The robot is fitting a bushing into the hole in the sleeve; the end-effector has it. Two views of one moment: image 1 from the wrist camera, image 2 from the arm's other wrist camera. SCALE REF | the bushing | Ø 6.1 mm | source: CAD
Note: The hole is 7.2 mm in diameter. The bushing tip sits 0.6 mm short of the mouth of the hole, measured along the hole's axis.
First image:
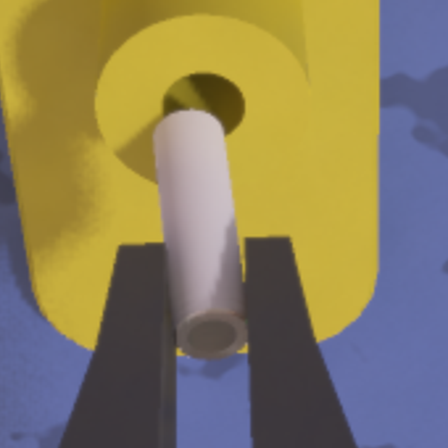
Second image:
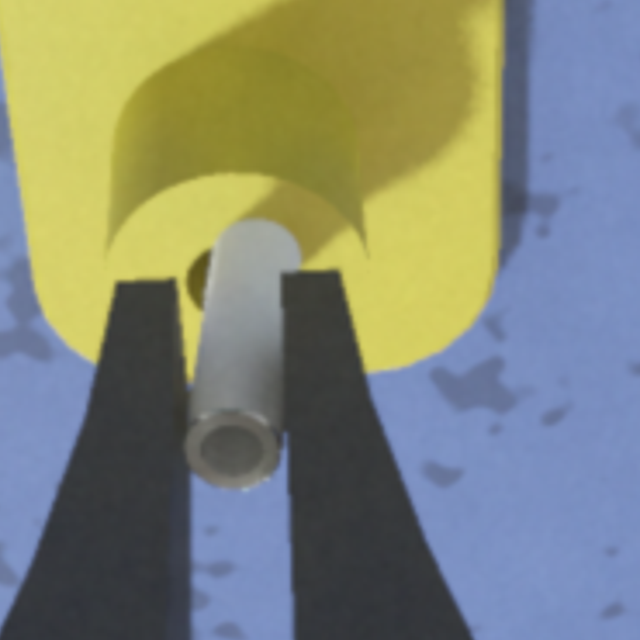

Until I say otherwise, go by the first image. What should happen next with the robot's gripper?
Swing the bushing's rear end 5° to the left and 6° nearer to the camera, pivoting on its tip. Shift the bushing 1.3 mm to the right and 2.6 mm nearer to the camera. Then push it straight in.
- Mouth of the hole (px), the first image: (203,107)
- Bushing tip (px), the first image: (188,136)
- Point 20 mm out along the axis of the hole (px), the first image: (205,257)
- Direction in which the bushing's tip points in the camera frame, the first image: [-0.12, -0.73, 0.67]
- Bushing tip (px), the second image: (256,257)
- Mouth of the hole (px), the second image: (237,282)
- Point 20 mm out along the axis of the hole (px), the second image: (240,477)
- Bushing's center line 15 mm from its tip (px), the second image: (241,377)
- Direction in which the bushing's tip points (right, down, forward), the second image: [0.04, -0.54, 0.84]
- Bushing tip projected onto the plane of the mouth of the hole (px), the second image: (256,252)
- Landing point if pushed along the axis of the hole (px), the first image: (188,132)

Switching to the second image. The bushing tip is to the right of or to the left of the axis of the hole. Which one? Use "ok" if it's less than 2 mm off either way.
ok

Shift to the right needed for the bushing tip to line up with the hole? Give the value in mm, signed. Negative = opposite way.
-1.4

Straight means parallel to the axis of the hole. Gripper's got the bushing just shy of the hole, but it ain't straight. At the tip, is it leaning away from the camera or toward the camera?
Away

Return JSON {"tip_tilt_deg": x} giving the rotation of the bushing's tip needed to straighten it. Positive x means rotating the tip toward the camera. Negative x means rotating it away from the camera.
{"tip_tilt_deg": 7}
